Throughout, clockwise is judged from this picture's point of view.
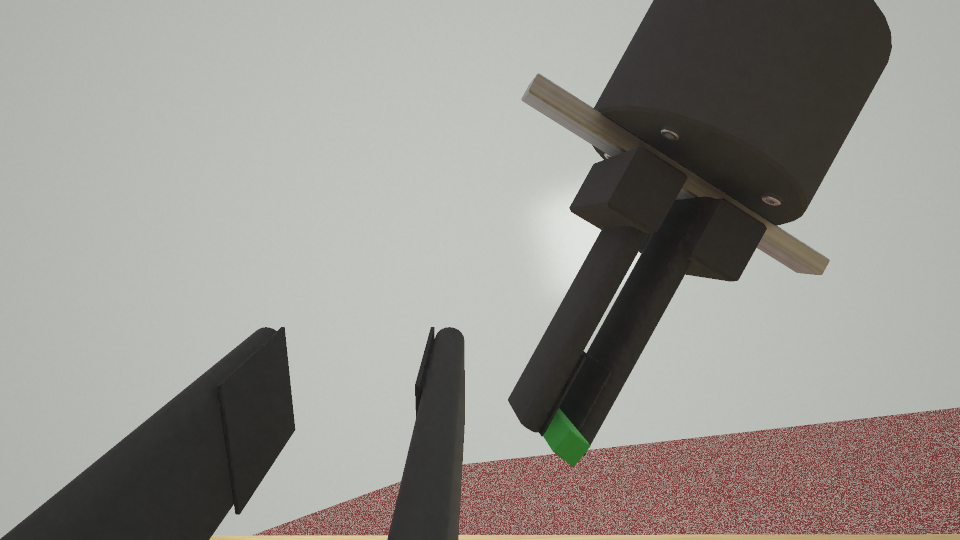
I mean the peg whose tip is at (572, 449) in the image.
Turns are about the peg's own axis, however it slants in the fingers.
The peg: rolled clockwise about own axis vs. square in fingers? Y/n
Yes
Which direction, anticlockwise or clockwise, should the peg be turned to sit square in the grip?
Anticlockwise
